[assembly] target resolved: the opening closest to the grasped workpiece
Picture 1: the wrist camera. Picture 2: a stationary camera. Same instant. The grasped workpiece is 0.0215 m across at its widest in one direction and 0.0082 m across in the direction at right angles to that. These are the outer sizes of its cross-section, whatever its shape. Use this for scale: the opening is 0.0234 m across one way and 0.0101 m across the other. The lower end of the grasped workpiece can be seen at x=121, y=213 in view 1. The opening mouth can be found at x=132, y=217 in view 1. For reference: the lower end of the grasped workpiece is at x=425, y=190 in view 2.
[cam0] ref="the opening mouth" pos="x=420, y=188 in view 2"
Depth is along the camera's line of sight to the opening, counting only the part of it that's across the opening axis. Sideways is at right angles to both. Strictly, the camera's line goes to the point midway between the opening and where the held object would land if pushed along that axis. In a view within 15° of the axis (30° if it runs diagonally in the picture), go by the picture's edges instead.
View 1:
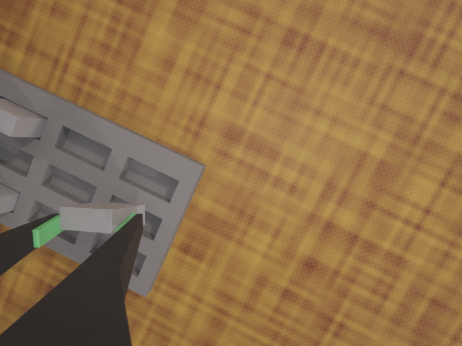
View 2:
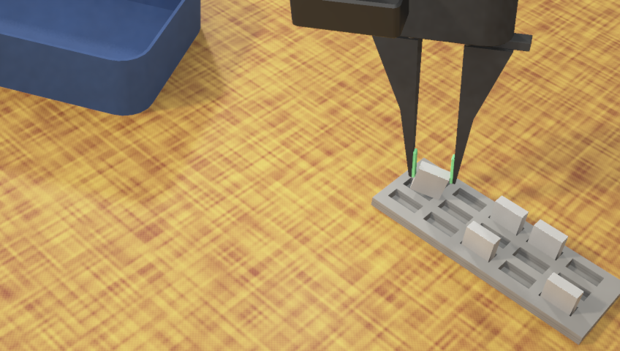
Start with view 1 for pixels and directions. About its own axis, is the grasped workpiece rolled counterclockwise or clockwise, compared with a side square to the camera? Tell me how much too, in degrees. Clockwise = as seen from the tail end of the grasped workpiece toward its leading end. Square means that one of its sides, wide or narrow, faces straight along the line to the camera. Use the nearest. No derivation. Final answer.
12 deg clockwise
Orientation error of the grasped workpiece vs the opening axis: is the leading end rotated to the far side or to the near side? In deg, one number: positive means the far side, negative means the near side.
-6
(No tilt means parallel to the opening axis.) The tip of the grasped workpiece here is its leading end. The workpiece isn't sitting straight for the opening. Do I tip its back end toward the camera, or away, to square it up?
Toward
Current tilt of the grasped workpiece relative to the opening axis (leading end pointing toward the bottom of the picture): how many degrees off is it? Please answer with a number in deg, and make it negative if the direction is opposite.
8
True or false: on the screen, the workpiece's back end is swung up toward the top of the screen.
True
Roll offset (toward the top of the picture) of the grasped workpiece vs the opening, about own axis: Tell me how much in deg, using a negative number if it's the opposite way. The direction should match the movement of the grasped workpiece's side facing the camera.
24
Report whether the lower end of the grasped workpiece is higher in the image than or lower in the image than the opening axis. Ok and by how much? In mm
3.6 mm higher
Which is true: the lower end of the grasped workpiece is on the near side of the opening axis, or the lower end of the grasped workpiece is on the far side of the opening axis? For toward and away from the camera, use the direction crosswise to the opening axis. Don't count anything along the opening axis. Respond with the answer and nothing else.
far side
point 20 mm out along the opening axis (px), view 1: x=109, y=229
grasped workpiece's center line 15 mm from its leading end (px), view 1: x=97, y=217
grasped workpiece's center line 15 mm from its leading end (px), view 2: x=432, y=177
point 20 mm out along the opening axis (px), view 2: x=425, y=168
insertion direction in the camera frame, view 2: [-0.09, 0.72, 0.68]
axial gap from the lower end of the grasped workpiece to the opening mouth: 2.0 mm
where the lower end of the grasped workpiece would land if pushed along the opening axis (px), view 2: x=424, y=192
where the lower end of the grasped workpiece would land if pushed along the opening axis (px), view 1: x=123, y=212
